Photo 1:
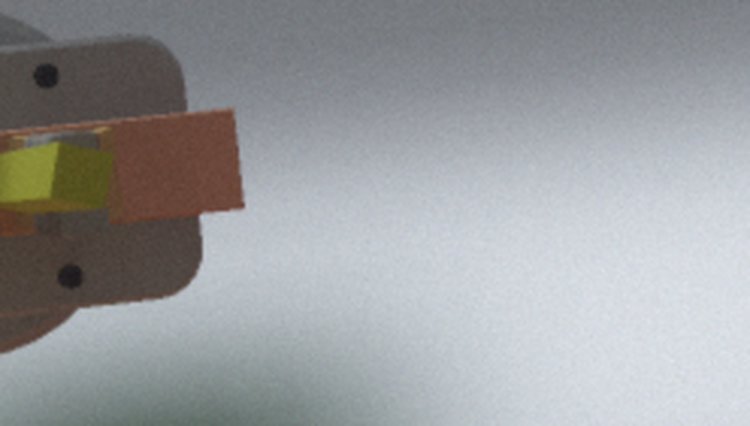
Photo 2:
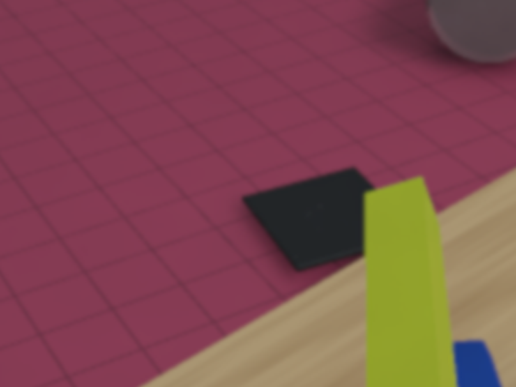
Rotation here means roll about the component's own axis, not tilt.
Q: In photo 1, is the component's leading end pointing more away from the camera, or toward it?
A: Toward

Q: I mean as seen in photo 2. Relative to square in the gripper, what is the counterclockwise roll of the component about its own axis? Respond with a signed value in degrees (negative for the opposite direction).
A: 17
